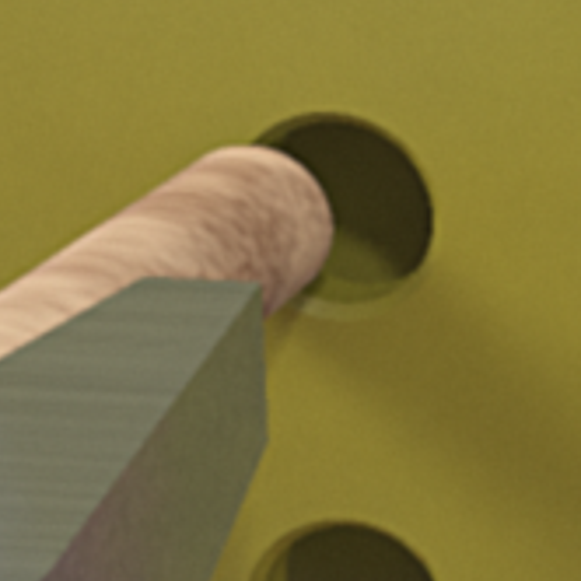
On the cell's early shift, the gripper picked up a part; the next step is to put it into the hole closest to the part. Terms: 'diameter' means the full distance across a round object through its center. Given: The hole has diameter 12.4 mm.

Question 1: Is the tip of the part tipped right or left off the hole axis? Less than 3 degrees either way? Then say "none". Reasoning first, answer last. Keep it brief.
Tip at (252, 222)
10 mm back along its center line: (181, 277)
If it were straight, that would be at (181, 274)
The difference has a component of 0.0 px left
At about 16.76 px/mm, that's 0.0 / 16.76 = 0.0 mm
Its rear end leans asin(0.0 / 10) = 0° that way
=> none

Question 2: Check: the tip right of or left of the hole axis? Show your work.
Tip at (252, 222), hole at (334, 217)
Gap along the axis ≈ 1.7 mm
Pushed straight in, it lands at (263, 214)
Its miss has a component of 70.8 px left
Scale that way ≈ 15.42 px/mm
Offset = 70.8 / 15.42 = 4.6 mm
=> Left

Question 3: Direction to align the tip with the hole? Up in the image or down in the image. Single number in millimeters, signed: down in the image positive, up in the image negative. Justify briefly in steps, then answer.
Tip at (252, 222), hole at (334, 217)
Gap along the axis ≈ 1.7 mm
Pushed straight in, it lands at (263, 214)
Its miss has a component of 1.7 px up in the image
Scale that way ≈ 14.96 px/mm
Offset = 1.7 / 14.96 = 0.1 mm
=> 0.1

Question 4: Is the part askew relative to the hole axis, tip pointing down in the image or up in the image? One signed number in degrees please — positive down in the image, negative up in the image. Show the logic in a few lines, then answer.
Tip at (252, 222)
10 mm back along its center line: (181, 277)
If it were straight, that would be at (181, 274)
The difference has a component of 2.7 px down in the image
At about 16.2 px/mm, that's 2.7 / 16.2 = 0.2 mm
Its rear end leans asin(0.2 / 10) = 1° that way, so its tip points up in the image
=> -1
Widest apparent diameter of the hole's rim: 196 px
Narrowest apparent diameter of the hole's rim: 177 px
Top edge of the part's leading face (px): (244, 146)
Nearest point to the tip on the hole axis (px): (324, 225)
